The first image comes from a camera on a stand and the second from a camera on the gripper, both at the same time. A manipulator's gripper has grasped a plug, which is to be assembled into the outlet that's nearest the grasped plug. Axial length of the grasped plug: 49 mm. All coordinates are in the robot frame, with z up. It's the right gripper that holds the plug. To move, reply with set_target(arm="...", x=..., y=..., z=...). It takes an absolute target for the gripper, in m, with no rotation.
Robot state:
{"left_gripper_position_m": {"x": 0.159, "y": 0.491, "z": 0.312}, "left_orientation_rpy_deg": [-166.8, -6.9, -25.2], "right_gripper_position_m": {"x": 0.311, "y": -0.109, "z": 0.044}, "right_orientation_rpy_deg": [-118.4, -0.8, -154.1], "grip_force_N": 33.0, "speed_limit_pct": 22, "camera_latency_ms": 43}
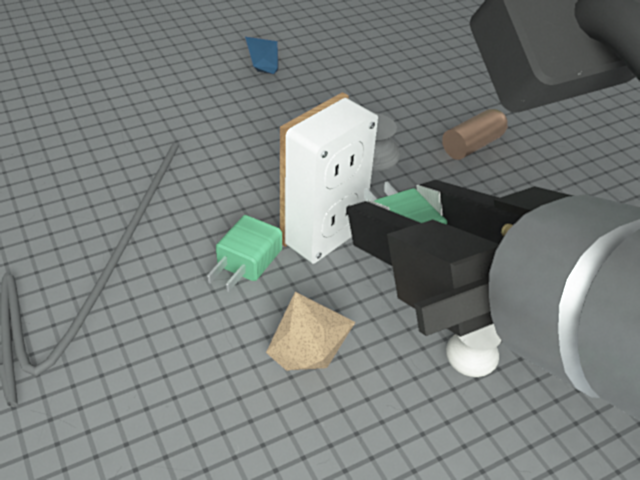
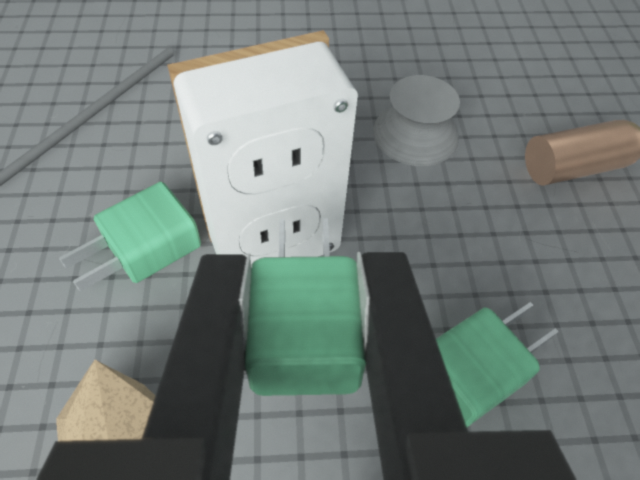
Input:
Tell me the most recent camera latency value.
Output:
43 ms
